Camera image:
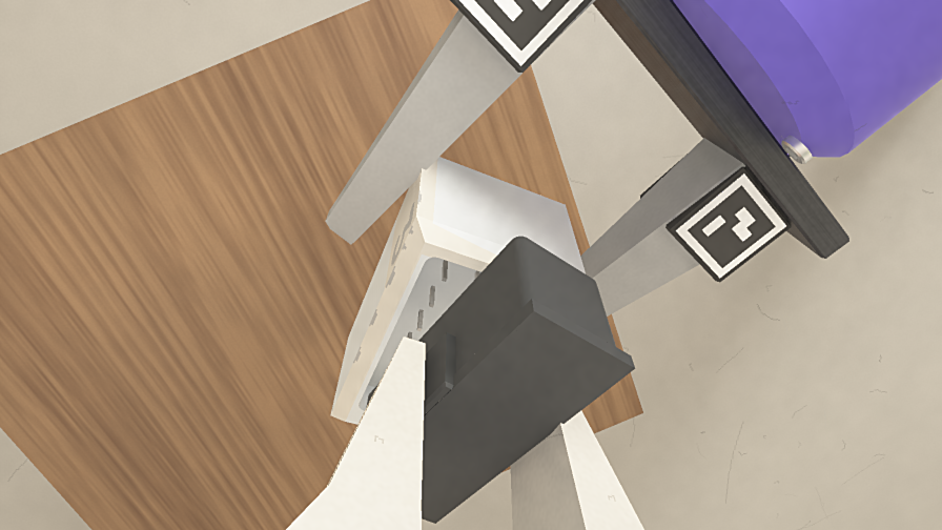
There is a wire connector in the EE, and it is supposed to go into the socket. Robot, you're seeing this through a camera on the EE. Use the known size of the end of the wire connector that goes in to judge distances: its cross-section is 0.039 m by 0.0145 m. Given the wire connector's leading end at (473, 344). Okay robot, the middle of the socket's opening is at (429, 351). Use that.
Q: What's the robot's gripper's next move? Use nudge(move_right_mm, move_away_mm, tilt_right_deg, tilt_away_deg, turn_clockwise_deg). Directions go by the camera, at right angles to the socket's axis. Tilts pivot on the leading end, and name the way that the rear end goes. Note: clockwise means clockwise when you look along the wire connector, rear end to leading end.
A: nudge(-7.1, 13.0, 0, 0, -13)
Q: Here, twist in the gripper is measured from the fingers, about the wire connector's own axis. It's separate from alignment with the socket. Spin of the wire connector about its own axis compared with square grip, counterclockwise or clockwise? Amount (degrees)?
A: 12° clockwise
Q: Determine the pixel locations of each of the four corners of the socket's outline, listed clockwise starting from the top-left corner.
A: (428, 254), (515, 283), (429, 427), (356, 409)
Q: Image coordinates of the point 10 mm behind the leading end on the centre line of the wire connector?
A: (474, 397)
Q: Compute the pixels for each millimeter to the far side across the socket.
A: 4.0
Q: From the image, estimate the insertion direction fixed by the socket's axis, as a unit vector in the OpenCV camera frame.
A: [-0.02, -0.60, 0.80]
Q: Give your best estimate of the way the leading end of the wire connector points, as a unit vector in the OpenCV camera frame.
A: [-0.02, -0.61, 0.80]
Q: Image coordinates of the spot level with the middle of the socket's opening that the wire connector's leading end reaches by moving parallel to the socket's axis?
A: (472, 295)
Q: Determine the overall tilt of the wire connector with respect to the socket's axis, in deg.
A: 0
